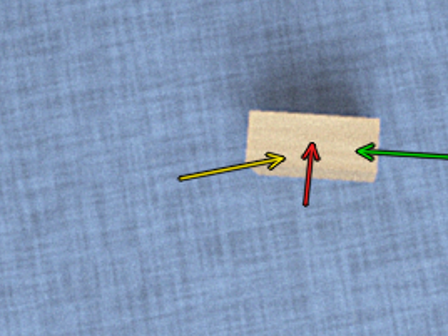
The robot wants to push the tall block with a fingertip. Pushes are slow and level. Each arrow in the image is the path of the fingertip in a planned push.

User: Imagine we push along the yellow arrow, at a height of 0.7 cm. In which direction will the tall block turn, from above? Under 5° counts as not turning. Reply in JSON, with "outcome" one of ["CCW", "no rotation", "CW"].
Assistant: {"outcome": "no rotation"}
